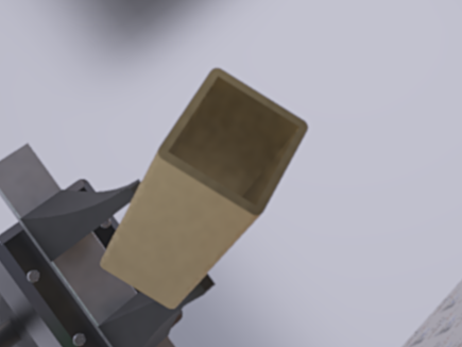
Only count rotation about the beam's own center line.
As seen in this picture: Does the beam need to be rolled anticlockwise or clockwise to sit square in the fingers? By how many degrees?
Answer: Clockwise, 20°

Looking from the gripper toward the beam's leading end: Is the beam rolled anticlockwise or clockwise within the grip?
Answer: Clockwise

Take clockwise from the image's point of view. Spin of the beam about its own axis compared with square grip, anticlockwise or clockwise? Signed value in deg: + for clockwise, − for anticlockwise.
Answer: -20

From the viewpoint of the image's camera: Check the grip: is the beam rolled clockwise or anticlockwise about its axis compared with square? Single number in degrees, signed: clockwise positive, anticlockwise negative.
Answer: -20
